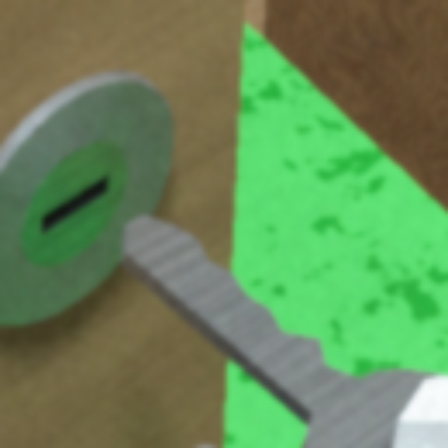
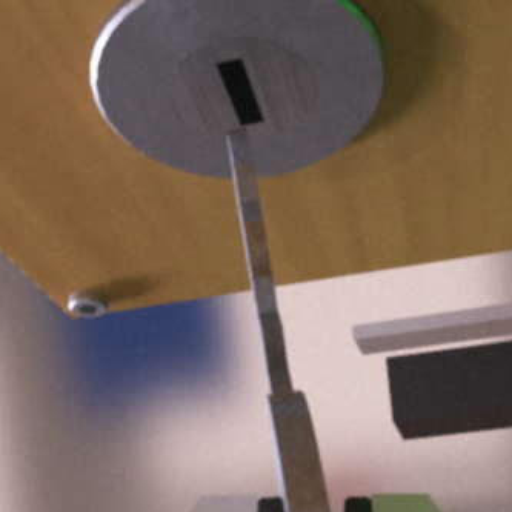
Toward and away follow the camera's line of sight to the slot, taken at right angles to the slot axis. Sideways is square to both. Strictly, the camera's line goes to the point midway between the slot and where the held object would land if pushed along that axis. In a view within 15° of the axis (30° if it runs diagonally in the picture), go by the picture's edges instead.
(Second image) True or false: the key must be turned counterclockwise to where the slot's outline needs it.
True

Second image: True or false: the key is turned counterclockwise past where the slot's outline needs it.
False

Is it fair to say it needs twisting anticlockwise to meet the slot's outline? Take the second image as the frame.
Yes

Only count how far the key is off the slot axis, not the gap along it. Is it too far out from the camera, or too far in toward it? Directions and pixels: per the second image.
Too far in toward the camera, 1.9 mm.

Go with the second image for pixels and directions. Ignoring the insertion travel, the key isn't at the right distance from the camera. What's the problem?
It's too close to the camera.

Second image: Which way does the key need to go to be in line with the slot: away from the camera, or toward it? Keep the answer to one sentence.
It needs to go away from the camera.

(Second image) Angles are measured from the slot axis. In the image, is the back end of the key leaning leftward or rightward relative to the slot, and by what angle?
Rightward, 5.8°
